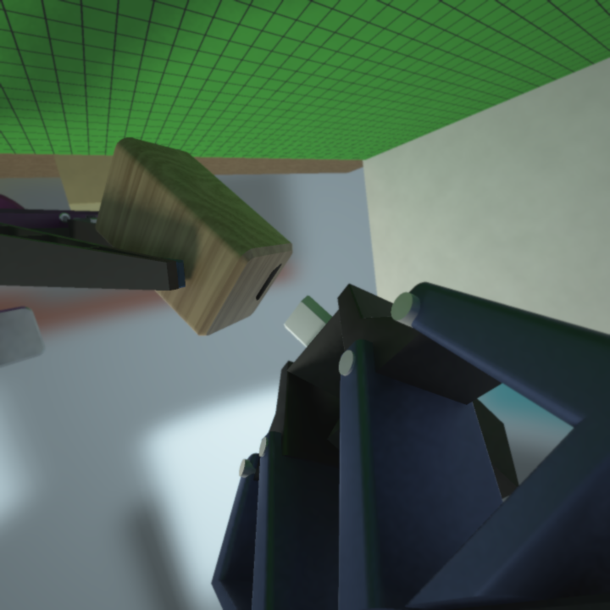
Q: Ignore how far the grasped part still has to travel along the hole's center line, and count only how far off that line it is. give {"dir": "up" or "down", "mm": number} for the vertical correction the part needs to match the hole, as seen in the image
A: {"dir": "up", "mm": 0.7}
